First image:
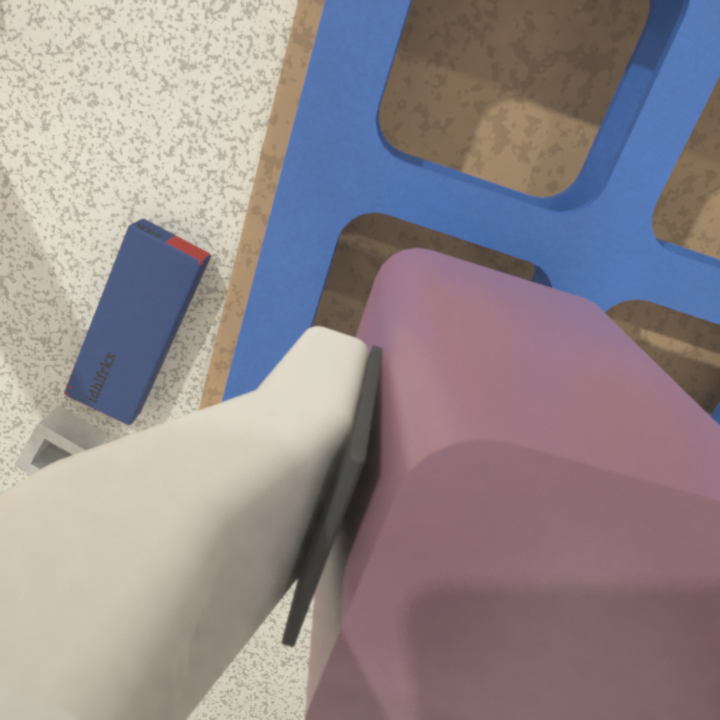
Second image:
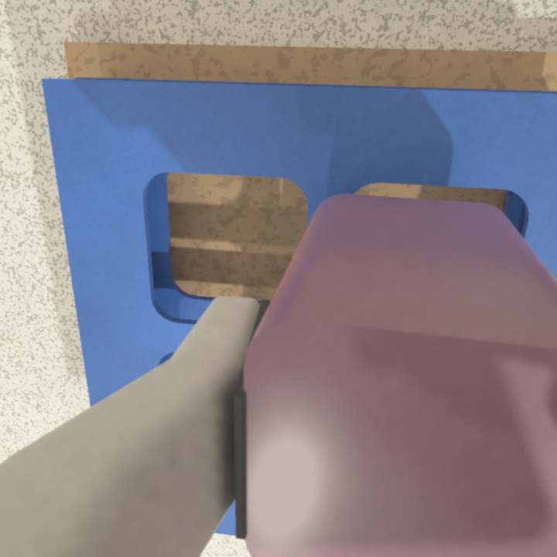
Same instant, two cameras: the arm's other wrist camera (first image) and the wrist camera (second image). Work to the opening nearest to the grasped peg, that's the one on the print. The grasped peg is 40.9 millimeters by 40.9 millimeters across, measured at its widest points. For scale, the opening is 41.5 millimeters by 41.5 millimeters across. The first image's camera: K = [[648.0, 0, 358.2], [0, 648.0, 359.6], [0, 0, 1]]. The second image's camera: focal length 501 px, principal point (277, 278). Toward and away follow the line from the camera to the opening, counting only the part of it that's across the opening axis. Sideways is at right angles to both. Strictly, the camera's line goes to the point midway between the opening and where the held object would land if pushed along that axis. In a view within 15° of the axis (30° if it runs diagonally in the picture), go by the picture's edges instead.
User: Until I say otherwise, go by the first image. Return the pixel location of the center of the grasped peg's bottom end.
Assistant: (462, 382)
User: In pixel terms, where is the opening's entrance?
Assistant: (419, 339)
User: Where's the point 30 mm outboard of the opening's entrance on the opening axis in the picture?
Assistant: (425, 412)
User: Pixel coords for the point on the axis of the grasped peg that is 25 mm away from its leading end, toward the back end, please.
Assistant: (489, 461)
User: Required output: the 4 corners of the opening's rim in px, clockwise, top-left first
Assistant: (348, 201), (565, 273), (480, 457), (288, 398)
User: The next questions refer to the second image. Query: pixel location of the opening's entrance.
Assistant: (427, 269)
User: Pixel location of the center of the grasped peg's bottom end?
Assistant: (400, 288)
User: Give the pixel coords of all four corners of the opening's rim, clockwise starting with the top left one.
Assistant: (348, 181), (535, 190), (499, 350), (336, 336)
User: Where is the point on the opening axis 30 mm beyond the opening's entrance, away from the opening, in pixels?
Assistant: (449, 327)
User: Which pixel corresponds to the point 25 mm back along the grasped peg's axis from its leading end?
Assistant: (404, 344)
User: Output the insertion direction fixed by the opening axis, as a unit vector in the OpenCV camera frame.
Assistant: [0.13, -0.38, 0.91]
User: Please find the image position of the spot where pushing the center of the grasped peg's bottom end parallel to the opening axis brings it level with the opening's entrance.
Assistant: (395, 266)
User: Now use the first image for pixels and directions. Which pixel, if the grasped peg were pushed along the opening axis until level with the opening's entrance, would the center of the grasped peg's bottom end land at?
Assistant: (456, 352)
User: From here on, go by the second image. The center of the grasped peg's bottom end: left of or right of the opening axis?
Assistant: Left
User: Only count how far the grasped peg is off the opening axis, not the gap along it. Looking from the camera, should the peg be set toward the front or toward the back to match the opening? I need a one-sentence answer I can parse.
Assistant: It should be set toward the back.
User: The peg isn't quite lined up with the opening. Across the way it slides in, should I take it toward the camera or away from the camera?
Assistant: away
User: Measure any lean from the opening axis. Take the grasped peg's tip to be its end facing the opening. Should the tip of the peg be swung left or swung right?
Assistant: It should be swung left.
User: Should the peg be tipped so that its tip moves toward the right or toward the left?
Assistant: Its tip should move toward the left.
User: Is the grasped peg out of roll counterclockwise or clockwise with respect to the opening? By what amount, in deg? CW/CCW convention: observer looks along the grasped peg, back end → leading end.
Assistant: 0 degrees
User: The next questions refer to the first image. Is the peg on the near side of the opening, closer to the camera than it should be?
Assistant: No
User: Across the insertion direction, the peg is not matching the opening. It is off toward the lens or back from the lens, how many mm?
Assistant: Back from the lens, 3.8 mm.
